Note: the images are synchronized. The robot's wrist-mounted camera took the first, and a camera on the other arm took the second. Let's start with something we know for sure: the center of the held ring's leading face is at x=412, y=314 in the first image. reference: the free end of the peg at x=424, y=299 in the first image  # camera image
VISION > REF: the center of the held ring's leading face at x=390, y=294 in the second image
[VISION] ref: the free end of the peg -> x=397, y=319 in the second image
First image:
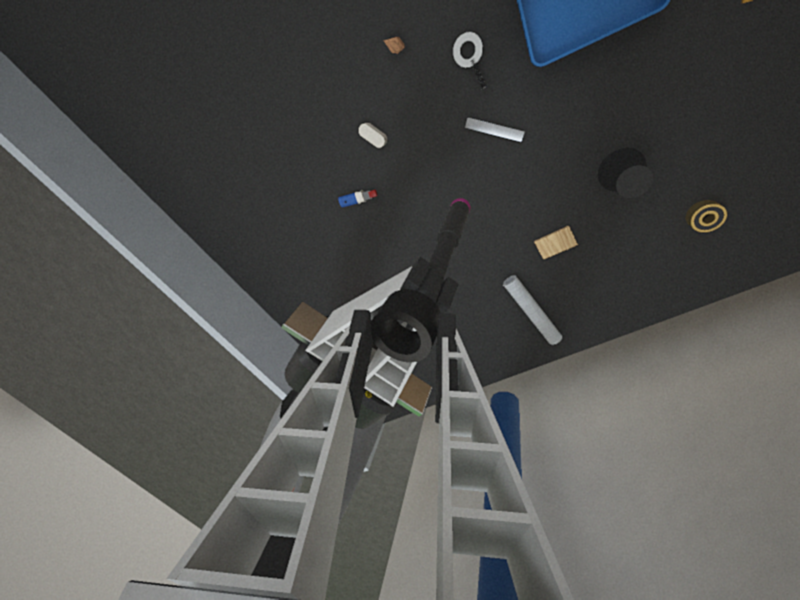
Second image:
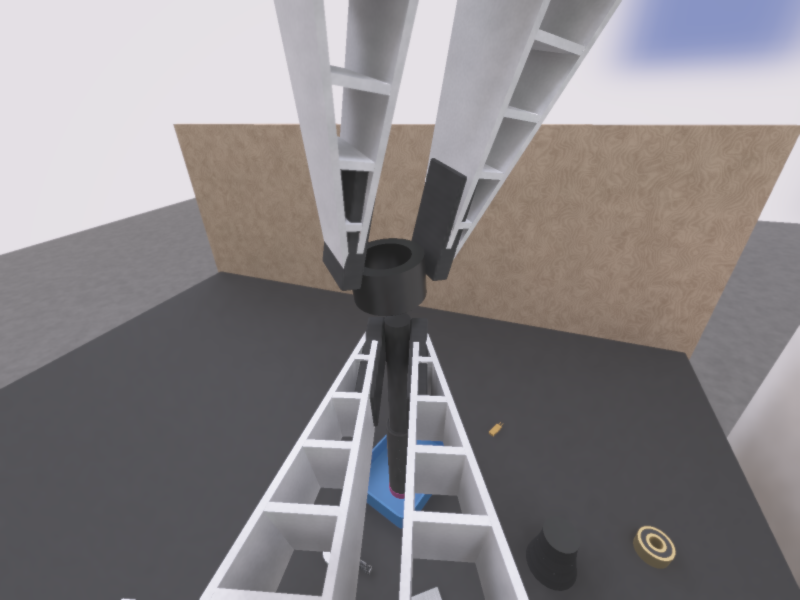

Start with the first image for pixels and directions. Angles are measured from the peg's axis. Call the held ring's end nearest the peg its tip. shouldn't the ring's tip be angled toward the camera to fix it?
no
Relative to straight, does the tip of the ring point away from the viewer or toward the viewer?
toward
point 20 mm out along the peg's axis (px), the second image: x=396, y=276
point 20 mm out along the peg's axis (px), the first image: x=415, y=324
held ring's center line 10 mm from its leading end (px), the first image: x=405, y=327
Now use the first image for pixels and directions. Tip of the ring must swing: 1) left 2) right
1
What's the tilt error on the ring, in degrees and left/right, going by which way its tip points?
5° right
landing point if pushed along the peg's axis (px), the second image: x=391, y=321
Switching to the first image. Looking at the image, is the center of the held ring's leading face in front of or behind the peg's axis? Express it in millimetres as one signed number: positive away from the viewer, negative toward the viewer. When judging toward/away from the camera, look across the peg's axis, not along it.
0.8
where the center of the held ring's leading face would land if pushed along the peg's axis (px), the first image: x=419, y=298
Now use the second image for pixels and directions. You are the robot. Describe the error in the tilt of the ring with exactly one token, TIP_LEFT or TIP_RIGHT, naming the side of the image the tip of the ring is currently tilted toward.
TIP_RIGHT
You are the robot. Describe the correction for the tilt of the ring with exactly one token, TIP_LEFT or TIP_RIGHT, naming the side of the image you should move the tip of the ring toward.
TIP_LEFT
